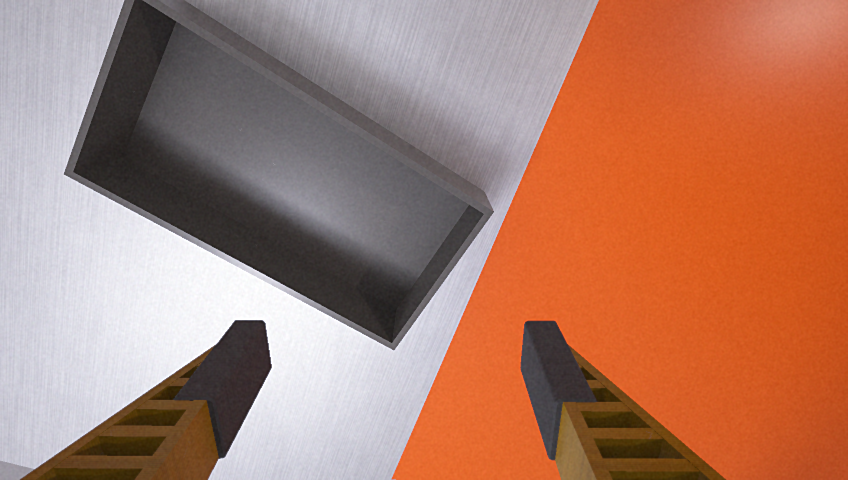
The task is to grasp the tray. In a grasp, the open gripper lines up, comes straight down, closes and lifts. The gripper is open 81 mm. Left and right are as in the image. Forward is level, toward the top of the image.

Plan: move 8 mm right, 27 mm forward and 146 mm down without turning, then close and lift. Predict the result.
It's held firmly, and lifts cleanly.

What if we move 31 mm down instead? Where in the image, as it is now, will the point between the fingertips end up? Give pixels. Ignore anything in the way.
(400, 299)

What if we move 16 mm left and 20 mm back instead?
(349, 396)

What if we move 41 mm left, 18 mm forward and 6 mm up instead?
(254, 305)

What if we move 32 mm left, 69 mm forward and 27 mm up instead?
(226, 137)

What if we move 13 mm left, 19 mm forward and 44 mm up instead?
(316, 389)

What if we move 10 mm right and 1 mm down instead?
(426, 343)

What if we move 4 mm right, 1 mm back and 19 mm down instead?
(410, 316)

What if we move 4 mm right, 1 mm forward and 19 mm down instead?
(410, 313)
